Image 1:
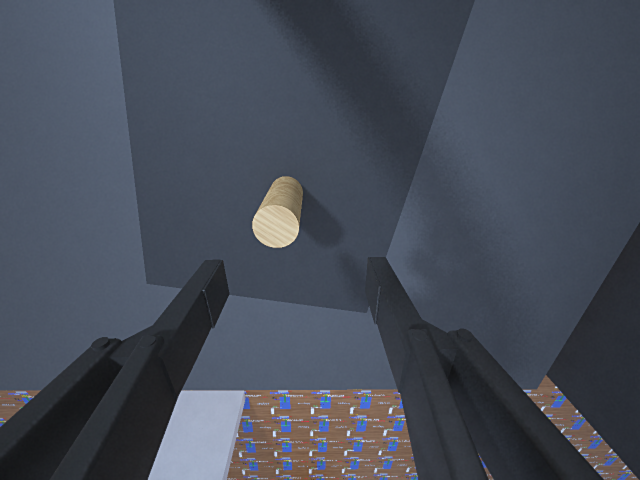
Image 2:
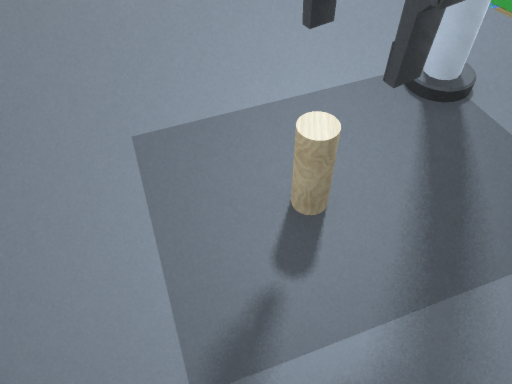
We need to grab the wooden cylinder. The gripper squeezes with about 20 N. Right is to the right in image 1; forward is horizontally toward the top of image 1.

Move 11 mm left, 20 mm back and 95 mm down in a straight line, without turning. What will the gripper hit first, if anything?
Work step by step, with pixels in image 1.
Path of the gripper's tip: (296, 275) to (291, 235)
Height above the table: 184 mm to 89 mm
Nothing is in the way.
Answer: Nothing
